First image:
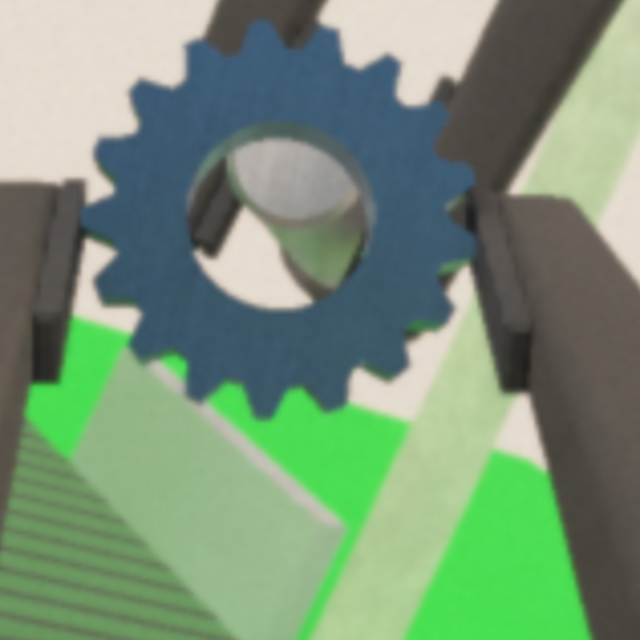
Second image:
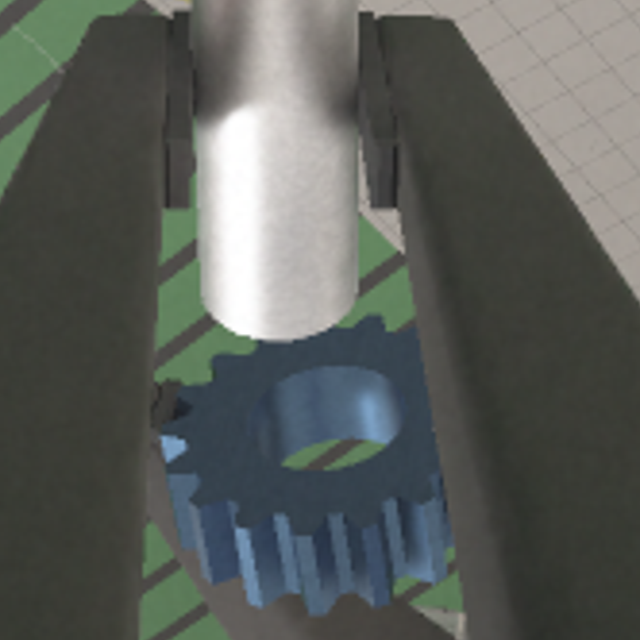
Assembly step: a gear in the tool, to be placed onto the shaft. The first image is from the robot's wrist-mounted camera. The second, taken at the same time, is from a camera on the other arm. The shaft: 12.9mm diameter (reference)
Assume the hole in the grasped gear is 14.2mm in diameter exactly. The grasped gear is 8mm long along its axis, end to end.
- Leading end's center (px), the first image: (277, 227)
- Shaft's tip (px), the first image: (296, 156)
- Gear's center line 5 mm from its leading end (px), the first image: (279, 219)
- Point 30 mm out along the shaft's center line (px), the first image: (255, 92)
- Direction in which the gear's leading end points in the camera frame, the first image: [-0.06, 0.25, 0.97]
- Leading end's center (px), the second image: (327, 416)
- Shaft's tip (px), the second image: (279, 296)
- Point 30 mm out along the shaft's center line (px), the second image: (284, 575)
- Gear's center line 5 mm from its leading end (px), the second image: (334, 461)
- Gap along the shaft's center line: 19.4 mm
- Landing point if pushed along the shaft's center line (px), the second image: (325, 236)
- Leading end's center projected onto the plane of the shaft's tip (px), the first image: (302, 255)

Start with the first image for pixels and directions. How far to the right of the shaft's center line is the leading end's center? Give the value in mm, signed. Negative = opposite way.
0.5

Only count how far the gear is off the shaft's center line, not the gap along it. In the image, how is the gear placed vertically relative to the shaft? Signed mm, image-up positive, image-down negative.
-8.9 mm

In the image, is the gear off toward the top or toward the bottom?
Bottom

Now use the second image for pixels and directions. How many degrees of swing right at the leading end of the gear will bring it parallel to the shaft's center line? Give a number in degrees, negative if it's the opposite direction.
8
